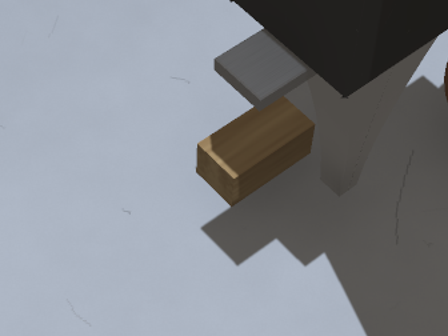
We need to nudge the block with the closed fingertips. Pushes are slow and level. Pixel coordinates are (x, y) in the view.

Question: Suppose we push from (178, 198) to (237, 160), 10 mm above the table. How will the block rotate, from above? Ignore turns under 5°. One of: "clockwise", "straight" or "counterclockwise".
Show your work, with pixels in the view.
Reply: In the view, it goes mostly right.
The center of mass is at (255, 148).
The push's line passes through the center of mass.
Pushing right, through the center of mass, slides it with almost no turn.
Answer: straight
